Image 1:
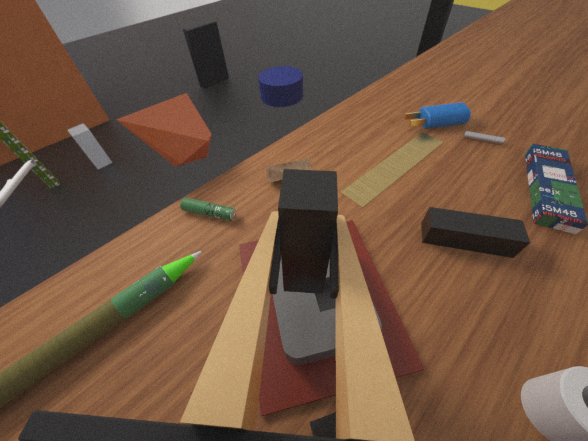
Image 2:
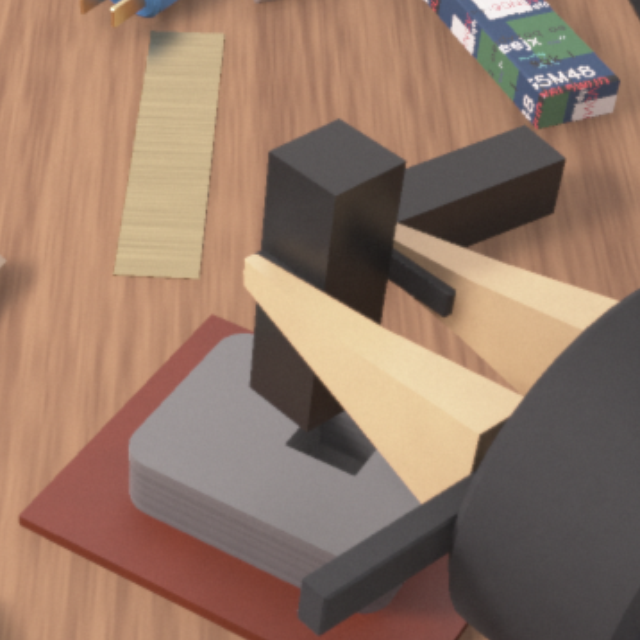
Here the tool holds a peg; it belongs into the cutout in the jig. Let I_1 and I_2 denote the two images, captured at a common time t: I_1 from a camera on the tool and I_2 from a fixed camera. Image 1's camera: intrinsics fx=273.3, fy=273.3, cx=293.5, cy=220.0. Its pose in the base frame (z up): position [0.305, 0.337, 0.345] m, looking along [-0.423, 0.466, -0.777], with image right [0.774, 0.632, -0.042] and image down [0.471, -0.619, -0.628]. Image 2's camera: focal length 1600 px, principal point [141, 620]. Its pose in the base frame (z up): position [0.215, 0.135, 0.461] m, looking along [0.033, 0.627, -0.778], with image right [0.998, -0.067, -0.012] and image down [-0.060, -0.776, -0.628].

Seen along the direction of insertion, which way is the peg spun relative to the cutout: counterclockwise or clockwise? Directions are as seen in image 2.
It's spun clockwise.
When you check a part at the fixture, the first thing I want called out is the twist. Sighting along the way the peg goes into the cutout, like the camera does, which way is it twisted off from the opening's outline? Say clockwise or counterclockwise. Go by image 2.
clockwise
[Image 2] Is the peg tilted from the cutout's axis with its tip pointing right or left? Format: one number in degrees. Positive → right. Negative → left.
-1
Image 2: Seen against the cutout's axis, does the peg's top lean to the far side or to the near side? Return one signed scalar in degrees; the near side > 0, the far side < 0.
-2
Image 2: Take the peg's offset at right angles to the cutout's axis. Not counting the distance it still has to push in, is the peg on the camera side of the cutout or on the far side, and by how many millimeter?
On the camera side, 12.9 mm.
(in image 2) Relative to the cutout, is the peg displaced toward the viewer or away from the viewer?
Toward the viewer
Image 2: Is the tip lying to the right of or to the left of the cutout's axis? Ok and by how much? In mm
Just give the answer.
7.6 mm left
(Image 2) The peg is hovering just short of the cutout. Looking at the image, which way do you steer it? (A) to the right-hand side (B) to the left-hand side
A
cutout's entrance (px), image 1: [331, 292]
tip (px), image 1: [304, 274]
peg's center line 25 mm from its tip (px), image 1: [305, 245]
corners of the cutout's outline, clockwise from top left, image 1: [310, 281], [341, 273], [353, 303], [320, 311]
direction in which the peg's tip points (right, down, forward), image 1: [0.00, 0.64, 0.77]
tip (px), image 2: [309, 392]
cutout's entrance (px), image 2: [339, 436]
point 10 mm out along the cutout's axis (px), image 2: [343, 404]
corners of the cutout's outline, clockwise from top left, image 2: [324, 398], [393, 428], [355, 476], [284, 444]
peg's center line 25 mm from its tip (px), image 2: [320, 297]
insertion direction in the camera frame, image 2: [0.01, 0.63, 0.78]
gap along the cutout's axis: 24.8 mm
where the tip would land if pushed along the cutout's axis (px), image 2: [301, 473]
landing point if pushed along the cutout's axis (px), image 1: [304, 296]
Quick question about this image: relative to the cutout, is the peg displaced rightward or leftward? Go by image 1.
It's displaced leftward.
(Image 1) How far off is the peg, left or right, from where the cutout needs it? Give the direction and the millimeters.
14.5 mm left
